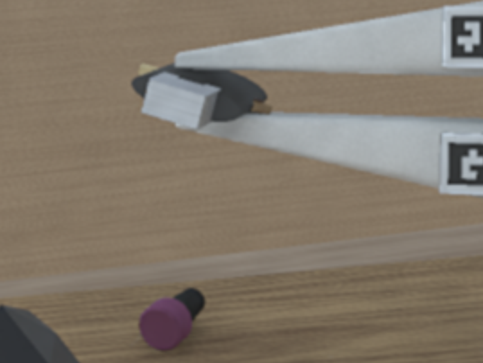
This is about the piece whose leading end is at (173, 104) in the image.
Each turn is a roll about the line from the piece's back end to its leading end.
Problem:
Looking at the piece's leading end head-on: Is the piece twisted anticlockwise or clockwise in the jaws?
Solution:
clockwise
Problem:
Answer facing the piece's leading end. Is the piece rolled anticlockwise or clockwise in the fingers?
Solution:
clockwise
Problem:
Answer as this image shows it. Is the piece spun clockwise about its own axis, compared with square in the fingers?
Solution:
yes
